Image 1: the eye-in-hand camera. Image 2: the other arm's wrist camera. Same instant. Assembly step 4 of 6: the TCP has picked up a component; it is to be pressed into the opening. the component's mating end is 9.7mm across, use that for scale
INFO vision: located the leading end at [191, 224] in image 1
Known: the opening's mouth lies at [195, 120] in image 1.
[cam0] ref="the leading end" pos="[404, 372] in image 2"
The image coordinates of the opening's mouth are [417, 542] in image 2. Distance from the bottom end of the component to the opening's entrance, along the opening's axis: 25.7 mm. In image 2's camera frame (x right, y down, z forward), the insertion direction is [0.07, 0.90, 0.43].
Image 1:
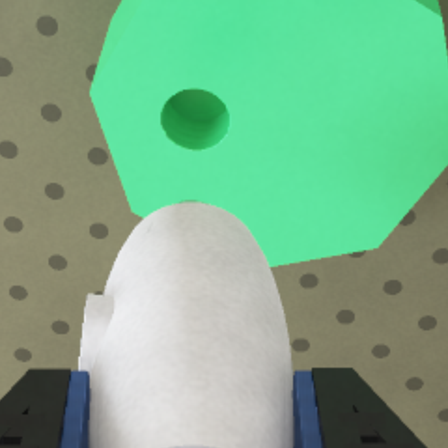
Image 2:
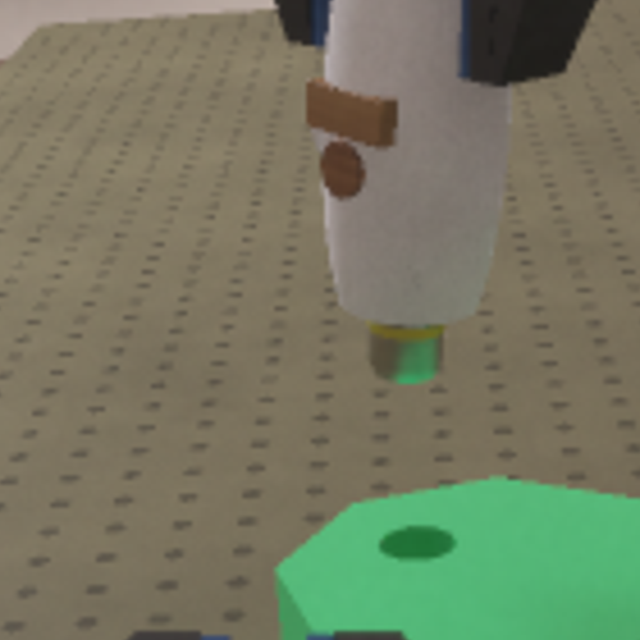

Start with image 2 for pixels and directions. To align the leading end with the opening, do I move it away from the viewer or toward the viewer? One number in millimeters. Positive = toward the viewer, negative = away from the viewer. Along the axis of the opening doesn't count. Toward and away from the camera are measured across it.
-2.3
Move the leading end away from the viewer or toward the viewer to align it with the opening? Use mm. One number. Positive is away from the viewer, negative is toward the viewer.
2.3
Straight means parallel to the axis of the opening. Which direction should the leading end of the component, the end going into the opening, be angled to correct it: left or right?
right
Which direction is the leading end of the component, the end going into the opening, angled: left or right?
left
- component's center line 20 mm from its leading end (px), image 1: [191, 307]
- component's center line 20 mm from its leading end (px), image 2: [411, 222]
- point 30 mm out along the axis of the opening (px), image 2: [406, 335]
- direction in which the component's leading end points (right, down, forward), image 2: [-0.02, 0.90, 0.44]
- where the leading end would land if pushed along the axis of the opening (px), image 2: [414, 550]
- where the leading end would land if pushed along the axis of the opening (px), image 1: [203, 132]
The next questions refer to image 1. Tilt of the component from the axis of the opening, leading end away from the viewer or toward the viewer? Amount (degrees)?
3.9° away
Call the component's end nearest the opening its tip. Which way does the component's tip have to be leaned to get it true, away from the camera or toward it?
Toward
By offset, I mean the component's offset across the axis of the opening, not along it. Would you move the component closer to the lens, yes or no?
Yes
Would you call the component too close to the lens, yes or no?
No
